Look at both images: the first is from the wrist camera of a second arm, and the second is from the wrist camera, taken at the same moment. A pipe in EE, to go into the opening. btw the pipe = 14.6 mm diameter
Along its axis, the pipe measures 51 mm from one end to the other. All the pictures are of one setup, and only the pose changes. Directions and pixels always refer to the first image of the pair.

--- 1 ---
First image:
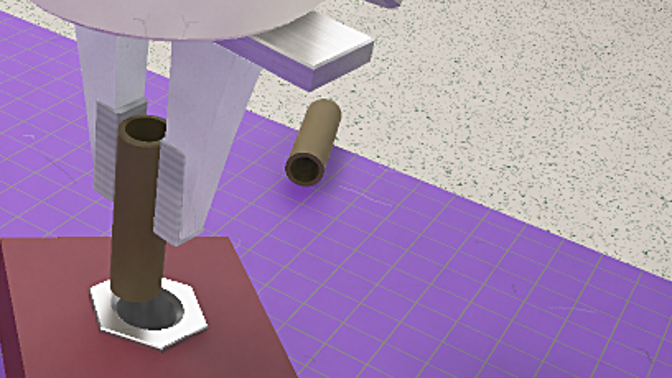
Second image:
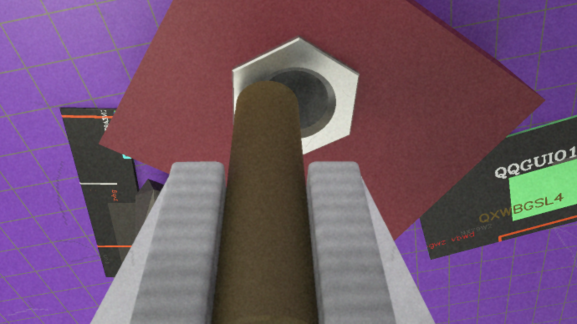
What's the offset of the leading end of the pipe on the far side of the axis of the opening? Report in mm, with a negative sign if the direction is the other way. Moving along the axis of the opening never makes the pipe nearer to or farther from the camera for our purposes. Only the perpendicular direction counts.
5.1

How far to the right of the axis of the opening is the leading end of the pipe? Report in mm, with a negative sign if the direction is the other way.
-4.3
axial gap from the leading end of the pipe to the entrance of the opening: 2.7 mm

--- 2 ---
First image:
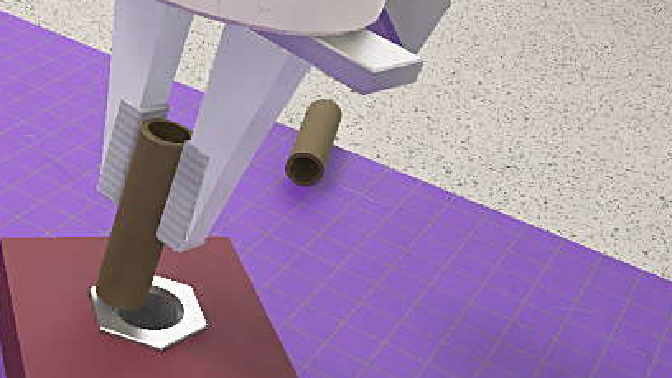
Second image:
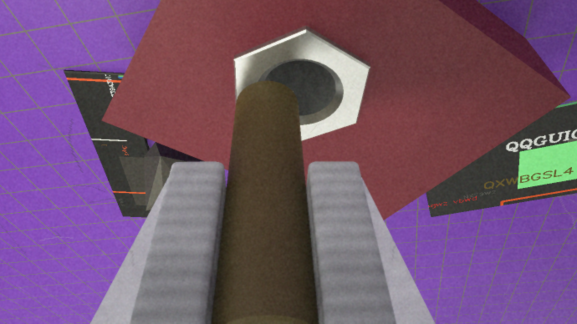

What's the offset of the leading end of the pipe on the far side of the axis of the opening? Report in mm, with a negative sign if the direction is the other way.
2.3

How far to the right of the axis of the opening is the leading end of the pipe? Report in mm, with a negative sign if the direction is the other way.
-7.8
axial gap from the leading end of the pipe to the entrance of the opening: 0.9 mm

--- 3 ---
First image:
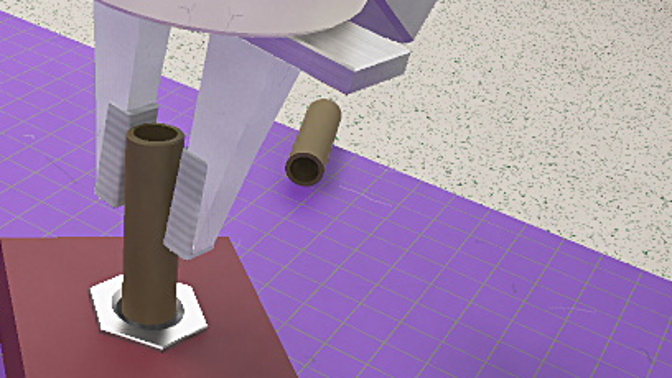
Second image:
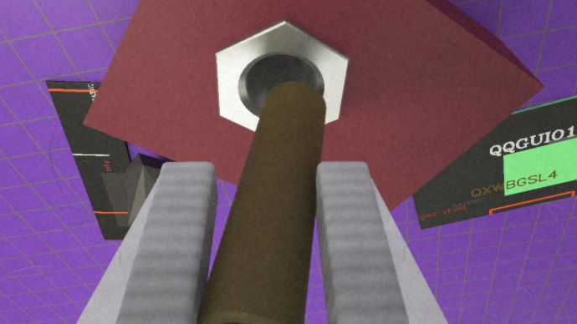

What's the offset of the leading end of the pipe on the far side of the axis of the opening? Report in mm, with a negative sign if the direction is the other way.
-4.7
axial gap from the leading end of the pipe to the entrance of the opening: 2.4 mm

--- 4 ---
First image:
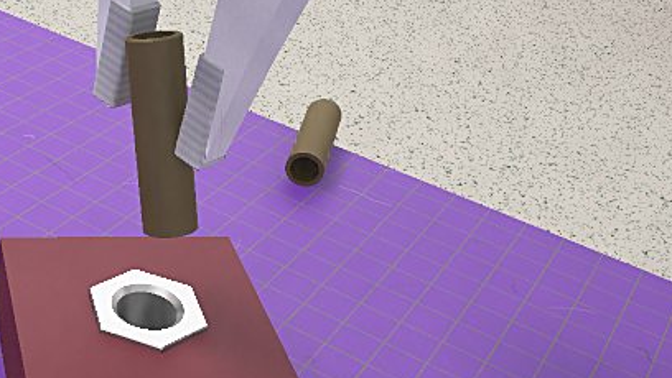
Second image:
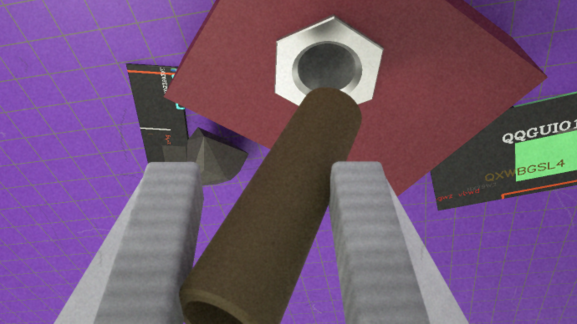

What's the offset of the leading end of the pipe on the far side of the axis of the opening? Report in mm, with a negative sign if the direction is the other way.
3.2

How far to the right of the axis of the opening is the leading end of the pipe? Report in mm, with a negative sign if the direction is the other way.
2.1
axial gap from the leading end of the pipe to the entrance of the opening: 24.2 mm

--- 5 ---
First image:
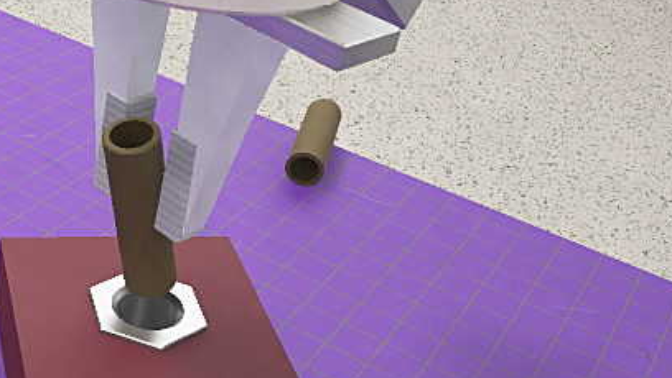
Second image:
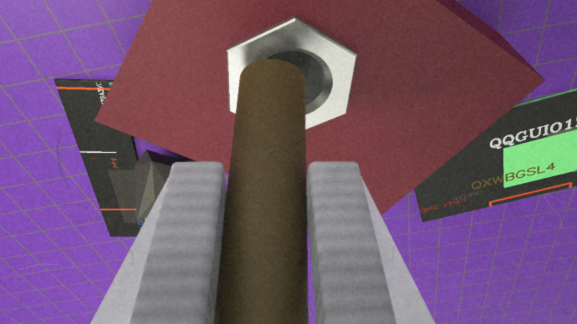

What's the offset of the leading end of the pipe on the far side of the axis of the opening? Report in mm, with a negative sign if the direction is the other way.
6.2
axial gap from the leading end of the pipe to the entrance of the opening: 4.9 mm

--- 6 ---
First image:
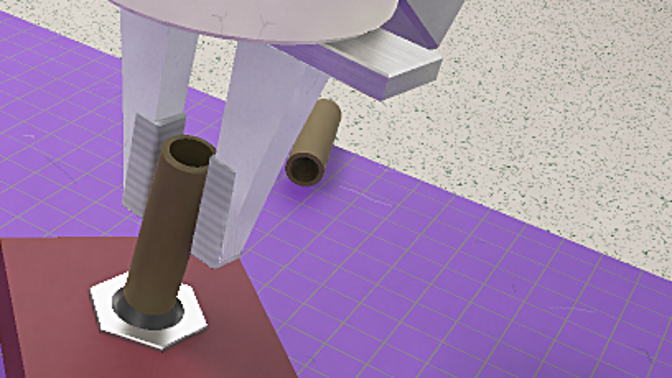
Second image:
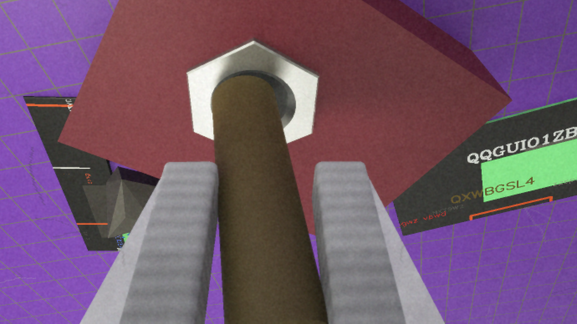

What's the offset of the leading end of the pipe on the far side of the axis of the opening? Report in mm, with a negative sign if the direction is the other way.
3.3

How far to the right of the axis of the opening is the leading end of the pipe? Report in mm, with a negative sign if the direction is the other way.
0.0
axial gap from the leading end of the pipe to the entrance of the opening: 1.3 mm
